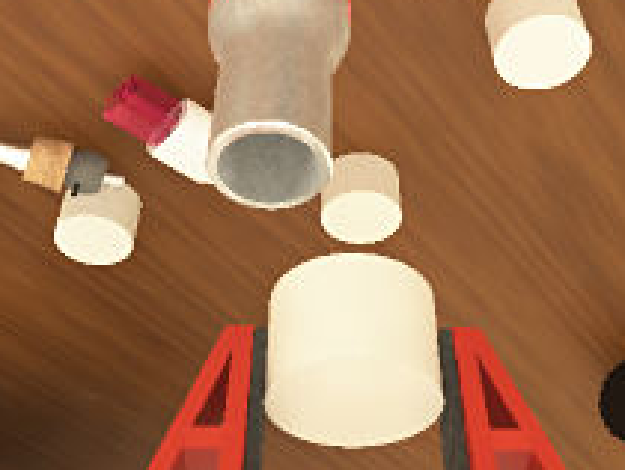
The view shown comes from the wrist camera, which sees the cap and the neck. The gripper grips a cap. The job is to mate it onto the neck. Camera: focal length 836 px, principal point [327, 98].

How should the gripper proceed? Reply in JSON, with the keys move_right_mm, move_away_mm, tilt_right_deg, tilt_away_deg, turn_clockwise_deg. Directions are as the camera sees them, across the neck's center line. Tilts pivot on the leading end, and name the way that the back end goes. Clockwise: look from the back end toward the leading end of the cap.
{"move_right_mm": -11.0, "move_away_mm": -13.9, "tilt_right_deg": 0, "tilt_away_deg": 0, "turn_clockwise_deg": 0}

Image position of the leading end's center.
[351, 301]

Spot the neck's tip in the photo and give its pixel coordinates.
[269, 169]

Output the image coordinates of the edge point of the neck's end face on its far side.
[270, 210]

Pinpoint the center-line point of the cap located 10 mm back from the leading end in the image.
[353, 371]

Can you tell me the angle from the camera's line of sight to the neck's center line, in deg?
47

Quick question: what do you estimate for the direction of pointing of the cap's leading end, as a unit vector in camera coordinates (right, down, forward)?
[0.00, -0.67, 0.75]

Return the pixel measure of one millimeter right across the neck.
7.8

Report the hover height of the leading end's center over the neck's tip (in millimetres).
10.2

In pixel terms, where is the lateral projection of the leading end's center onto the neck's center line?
[264, 231]

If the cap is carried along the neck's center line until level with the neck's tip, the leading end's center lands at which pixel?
[350, 239]
